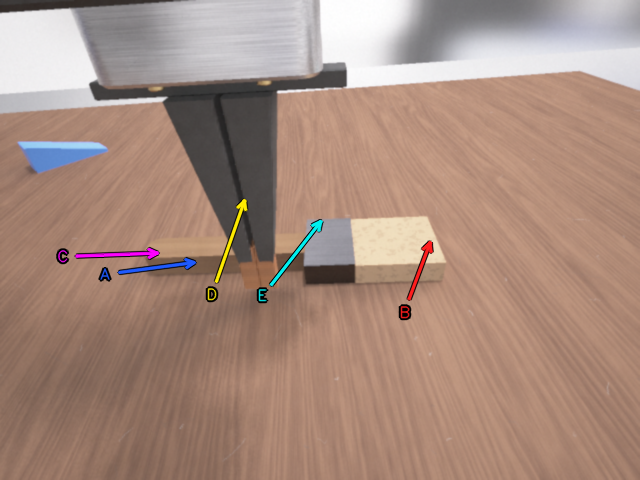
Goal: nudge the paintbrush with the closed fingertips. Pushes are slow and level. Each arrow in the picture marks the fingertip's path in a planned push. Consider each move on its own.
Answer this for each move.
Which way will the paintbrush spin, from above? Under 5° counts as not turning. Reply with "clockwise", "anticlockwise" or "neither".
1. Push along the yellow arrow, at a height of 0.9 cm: clockwise
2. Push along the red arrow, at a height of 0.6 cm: anticlockwise
